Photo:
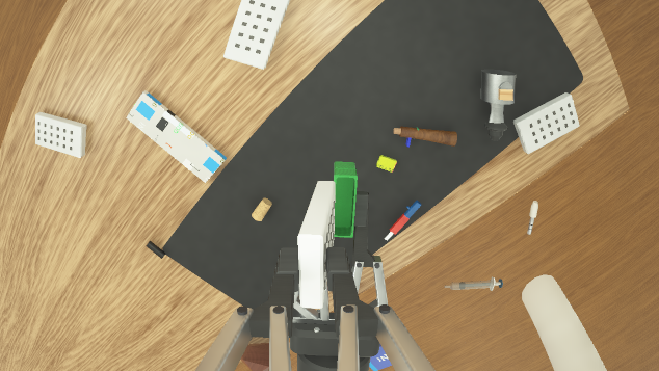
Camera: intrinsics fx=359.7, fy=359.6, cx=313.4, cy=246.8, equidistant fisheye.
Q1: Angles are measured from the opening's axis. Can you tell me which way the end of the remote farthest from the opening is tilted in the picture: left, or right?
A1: Left

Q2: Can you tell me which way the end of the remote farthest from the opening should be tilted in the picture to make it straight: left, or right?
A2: Right

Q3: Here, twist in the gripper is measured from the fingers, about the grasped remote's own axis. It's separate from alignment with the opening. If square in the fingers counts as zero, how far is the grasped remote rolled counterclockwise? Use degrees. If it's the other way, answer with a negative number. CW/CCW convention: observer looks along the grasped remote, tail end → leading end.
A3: 0

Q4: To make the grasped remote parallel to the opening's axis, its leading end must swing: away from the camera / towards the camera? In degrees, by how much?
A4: 1 degree away

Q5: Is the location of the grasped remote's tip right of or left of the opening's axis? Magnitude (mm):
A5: 13 mm left

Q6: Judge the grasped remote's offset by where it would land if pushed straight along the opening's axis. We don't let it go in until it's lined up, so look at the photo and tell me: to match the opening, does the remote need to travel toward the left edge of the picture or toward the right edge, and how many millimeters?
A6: Toward the right edge, 13 mm
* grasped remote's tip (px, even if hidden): (326, 210)
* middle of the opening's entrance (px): (344, 207)
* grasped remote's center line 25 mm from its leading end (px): (322, 224)
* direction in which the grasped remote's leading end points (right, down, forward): [0.12, -0.48, 0.87]
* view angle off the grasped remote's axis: 24 degrees
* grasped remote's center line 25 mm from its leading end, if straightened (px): (325, 224)
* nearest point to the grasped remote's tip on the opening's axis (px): (344, 210)
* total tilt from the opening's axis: 4 degrees
